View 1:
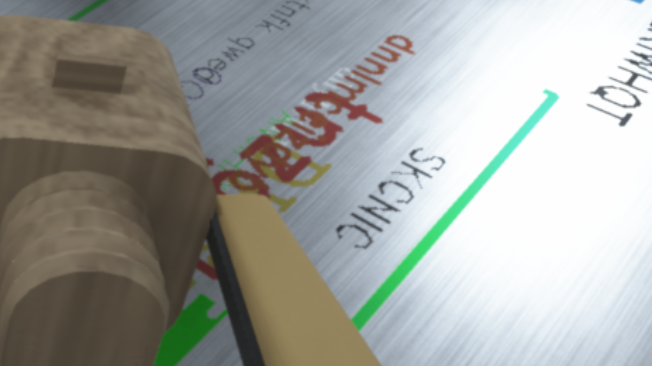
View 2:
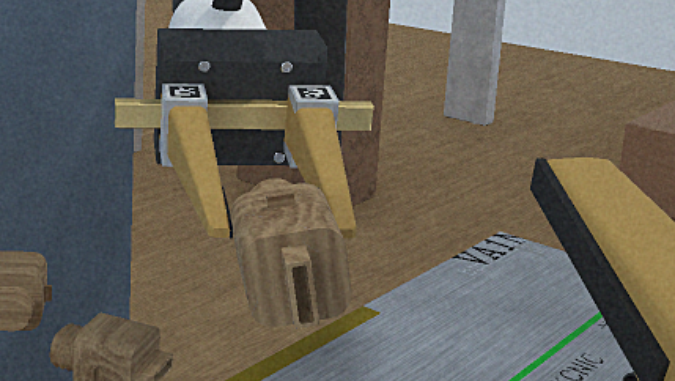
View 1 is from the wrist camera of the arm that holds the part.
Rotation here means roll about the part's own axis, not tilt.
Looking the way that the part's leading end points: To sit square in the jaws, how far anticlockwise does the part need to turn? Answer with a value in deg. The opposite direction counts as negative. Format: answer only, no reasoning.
12

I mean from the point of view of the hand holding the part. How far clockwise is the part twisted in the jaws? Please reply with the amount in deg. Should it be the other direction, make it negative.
12
